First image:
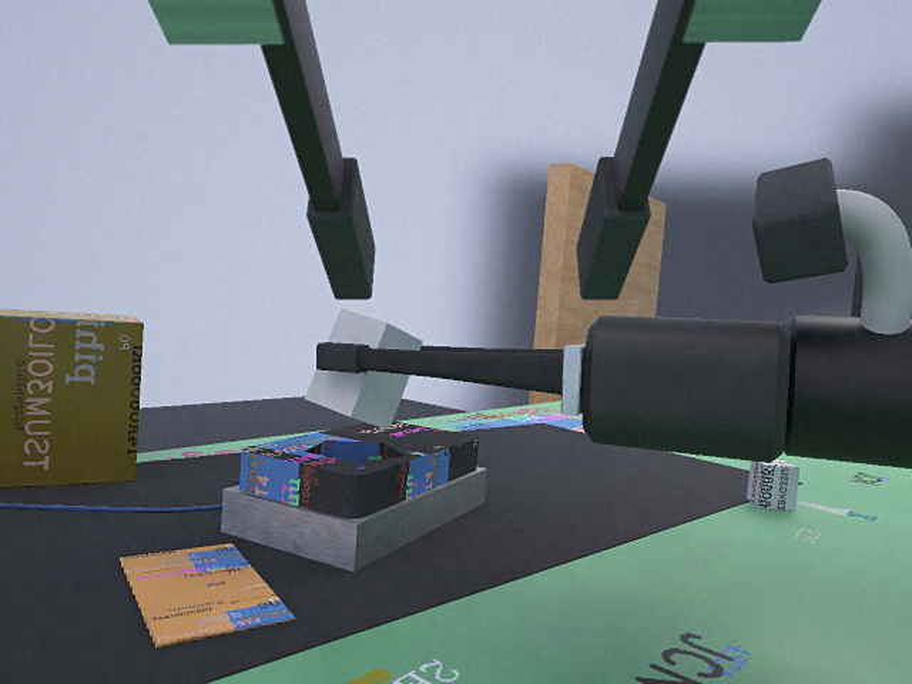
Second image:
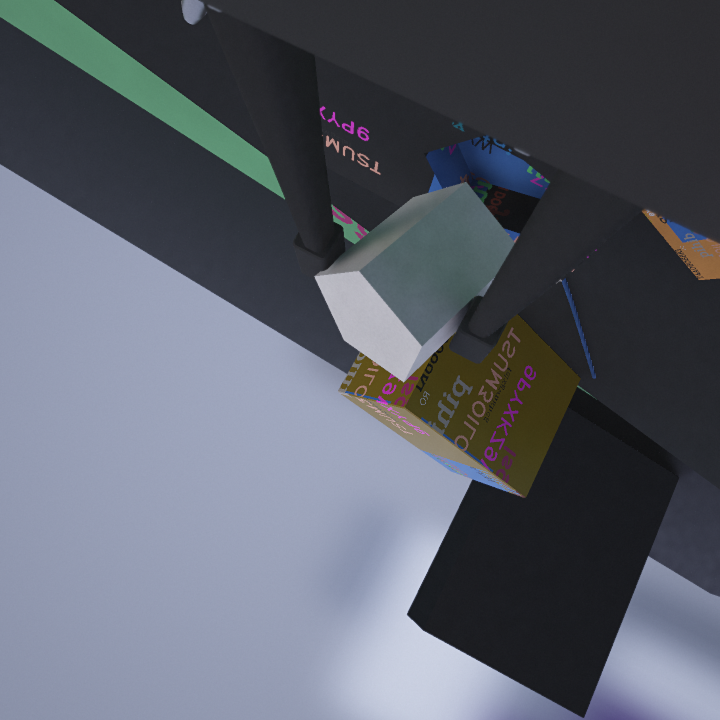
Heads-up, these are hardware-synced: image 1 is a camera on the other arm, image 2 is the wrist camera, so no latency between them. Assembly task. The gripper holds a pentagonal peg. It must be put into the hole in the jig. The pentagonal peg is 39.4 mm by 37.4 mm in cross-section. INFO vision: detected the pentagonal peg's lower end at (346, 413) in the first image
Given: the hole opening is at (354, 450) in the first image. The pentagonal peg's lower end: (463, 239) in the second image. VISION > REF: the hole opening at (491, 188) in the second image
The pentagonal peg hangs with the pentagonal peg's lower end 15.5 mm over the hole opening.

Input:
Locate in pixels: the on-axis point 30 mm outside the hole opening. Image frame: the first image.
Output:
(359, 383)

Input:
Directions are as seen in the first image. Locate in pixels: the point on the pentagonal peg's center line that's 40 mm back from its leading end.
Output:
(378, 330)

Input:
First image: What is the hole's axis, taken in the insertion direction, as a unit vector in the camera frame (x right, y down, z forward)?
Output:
[-0.08, 1.00, 0.05]

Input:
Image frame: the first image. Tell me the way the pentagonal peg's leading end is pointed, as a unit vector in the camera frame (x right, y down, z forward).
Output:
[-0.35, 0.93, -0.12]

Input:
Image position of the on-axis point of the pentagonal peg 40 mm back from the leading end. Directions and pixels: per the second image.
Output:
(373, 319)

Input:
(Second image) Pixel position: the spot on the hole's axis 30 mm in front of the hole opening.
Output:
(446, 270)

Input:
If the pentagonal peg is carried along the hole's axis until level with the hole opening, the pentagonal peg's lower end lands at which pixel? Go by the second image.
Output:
(485, 199)

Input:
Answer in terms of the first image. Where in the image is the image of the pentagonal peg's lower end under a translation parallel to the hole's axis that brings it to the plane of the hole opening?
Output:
(343, 447)

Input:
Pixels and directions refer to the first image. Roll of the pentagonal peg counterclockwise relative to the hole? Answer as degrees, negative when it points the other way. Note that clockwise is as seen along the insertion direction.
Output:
4

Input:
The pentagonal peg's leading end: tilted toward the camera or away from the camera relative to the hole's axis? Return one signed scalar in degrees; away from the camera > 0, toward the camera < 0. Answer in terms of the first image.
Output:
-8

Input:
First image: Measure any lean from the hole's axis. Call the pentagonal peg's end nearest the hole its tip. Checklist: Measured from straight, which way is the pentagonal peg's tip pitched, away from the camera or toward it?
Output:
The tip is pitched 8° toward the camera.

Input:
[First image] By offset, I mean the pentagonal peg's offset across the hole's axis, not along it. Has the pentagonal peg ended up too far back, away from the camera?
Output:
Yes

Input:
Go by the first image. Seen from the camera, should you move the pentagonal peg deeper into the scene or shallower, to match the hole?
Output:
Shallower

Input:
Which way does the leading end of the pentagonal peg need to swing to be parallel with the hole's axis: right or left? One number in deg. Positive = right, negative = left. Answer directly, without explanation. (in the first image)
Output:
17
